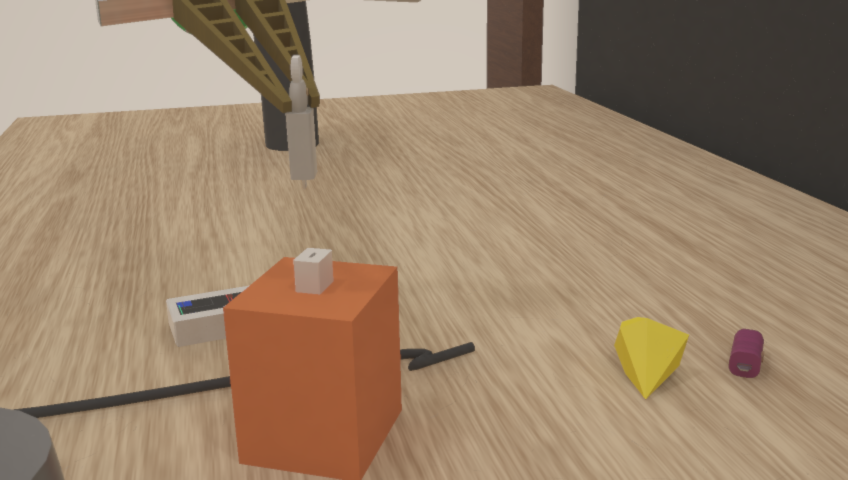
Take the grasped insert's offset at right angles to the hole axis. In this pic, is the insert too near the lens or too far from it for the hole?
Too near
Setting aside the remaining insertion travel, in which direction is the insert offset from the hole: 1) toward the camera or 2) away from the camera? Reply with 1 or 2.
1
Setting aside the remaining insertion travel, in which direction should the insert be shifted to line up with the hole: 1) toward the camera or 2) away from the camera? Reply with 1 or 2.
2
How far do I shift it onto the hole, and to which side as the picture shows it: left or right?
1 mm to the right
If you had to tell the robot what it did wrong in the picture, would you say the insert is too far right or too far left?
I'd say it's too far left.
